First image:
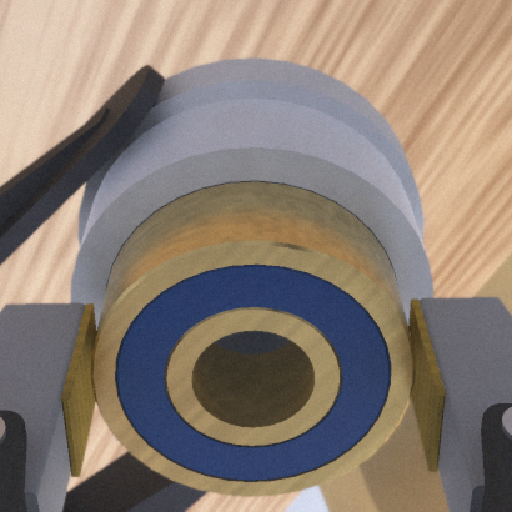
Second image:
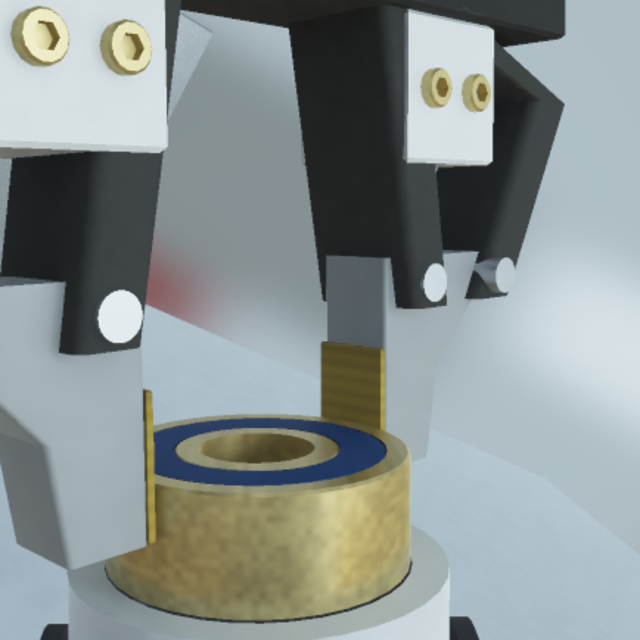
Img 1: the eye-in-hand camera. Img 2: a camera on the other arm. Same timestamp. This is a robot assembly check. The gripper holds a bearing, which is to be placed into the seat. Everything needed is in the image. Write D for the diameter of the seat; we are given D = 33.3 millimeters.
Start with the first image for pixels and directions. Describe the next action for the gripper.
It's lined up and straight, so push it straight in.
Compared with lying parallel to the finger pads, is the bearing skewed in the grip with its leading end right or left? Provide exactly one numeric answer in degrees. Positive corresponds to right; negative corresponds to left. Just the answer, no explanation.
-0.1
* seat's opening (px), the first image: [252, 309]
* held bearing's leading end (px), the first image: [252, 310]
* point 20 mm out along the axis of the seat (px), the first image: [253, 437]
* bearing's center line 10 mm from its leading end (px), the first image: [253, 368]
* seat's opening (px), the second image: [258, 555]
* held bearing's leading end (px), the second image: [257, 553]
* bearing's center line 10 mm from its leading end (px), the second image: [257, 464]
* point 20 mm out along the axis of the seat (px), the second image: [256, 375]
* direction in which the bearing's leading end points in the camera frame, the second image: [0.01, 1.00, 0.09]
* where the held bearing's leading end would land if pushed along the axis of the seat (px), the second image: [257, 555]
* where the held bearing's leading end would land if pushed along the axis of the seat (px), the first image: [252, 309]
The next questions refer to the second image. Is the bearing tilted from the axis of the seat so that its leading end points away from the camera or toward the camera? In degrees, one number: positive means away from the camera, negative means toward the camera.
-0.1
